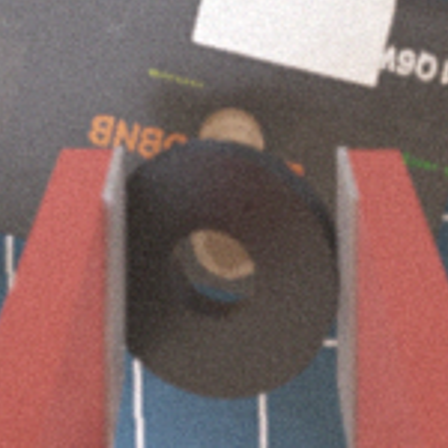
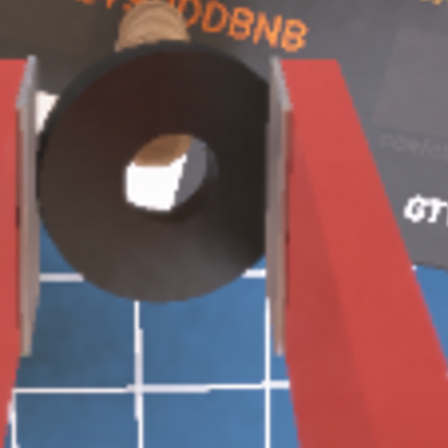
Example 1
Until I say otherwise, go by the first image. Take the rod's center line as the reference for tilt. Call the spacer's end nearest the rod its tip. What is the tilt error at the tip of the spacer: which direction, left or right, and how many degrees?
Right, 14°
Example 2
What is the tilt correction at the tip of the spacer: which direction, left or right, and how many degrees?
Left, 14°
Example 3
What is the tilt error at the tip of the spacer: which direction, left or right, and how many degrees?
Right, 14°
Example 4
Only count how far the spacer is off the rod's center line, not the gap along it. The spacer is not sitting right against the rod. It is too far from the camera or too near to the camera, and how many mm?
Too near to the camera, by 0.8 mm.
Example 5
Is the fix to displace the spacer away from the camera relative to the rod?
Yes
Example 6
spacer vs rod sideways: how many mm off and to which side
0.9 mm, left
